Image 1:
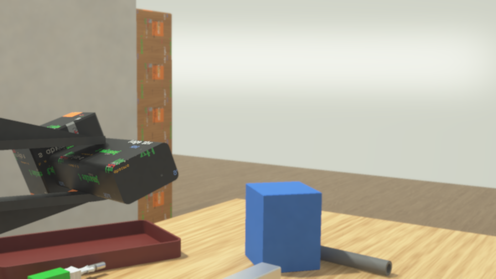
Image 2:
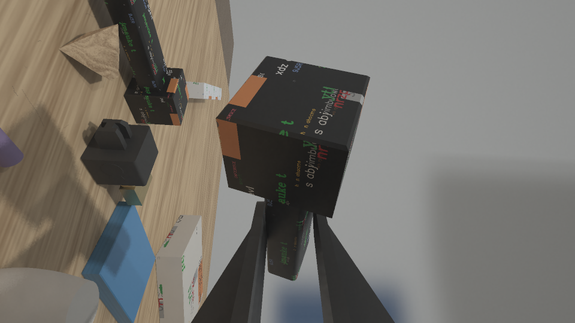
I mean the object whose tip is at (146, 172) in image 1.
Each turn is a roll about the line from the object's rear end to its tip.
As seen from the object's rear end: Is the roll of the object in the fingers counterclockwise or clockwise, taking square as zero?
Clockwise
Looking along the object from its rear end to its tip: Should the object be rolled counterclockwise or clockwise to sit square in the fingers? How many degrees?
Counterclockwise, 20°
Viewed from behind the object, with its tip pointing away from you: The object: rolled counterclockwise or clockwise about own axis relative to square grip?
Clockwise
